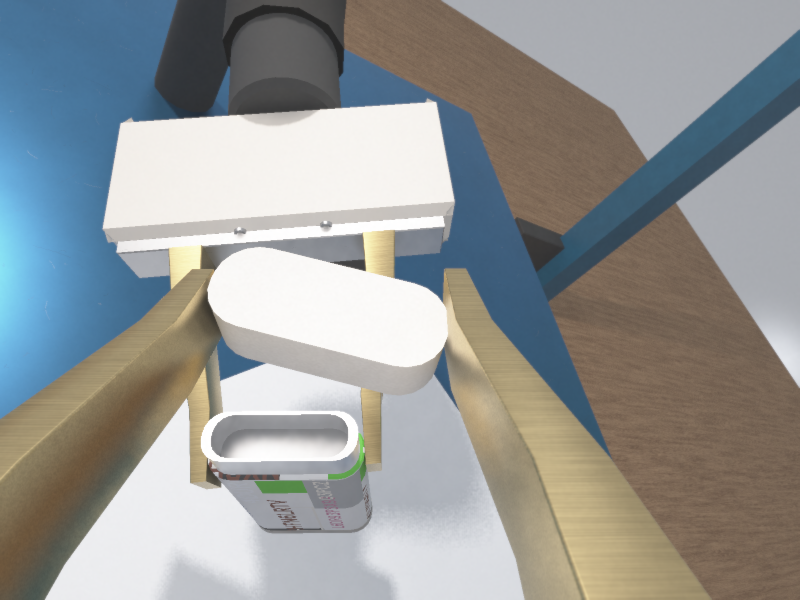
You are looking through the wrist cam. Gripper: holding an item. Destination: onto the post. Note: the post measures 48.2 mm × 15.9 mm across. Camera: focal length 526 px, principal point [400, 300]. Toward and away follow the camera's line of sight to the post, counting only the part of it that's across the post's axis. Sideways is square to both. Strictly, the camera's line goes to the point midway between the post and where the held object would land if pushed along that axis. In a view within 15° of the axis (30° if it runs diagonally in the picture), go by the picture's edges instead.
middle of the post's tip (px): [280, 435]
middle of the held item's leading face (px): [330, 337]
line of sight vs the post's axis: 24°
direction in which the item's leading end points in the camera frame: [-0.09, 0.53, 0.84]
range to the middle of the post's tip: 17.2 cm
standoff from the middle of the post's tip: 46.6 mm
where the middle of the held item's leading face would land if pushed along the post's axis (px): [344, 414]
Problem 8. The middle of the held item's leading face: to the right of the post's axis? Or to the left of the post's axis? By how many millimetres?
right, 20.7 mm
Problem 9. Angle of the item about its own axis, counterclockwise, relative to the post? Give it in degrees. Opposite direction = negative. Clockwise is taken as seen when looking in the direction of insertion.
-14
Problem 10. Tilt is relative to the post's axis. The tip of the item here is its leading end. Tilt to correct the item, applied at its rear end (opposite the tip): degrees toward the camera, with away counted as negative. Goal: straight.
-5°
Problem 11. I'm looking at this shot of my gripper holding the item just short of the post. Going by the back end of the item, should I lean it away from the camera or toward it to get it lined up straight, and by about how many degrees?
Away from the camera, 5°
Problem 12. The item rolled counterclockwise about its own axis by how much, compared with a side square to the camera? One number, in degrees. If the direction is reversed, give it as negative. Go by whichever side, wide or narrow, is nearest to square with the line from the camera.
-19
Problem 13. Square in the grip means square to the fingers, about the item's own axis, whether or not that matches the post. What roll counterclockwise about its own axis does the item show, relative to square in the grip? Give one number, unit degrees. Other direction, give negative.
-14
